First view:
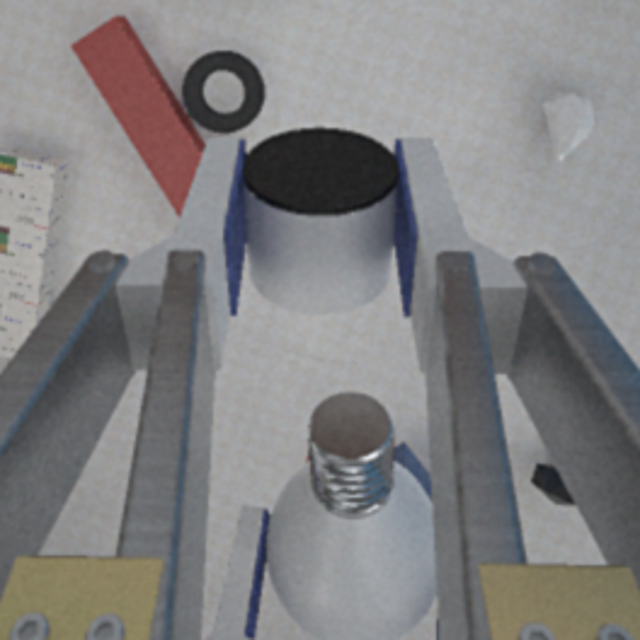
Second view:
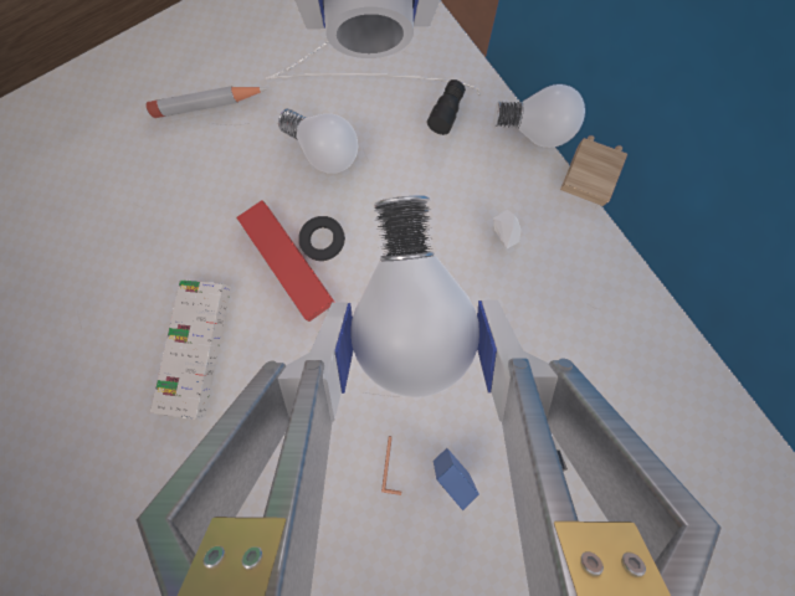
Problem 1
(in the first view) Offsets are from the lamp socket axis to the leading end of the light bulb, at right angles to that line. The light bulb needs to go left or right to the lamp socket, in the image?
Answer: Left
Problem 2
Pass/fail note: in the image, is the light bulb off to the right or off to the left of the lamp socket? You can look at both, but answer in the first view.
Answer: Off to the right
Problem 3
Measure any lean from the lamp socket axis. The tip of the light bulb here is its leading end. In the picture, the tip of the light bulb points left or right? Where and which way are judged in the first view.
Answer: left
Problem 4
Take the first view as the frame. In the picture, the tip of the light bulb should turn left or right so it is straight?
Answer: right
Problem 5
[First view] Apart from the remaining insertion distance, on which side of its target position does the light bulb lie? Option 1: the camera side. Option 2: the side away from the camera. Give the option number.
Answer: 2
